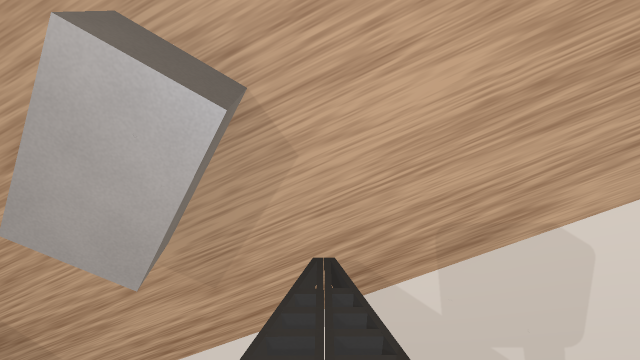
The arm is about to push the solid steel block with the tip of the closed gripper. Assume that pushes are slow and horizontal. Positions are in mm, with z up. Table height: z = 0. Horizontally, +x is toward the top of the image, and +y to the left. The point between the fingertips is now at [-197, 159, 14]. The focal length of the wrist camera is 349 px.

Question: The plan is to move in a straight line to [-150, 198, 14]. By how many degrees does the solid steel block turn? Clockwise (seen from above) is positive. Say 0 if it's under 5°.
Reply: -29

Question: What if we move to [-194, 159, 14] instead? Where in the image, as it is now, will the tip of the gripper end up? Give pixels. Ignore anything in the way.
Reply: [323, 261]

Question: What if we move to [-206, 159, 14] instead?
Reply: [323, 291]
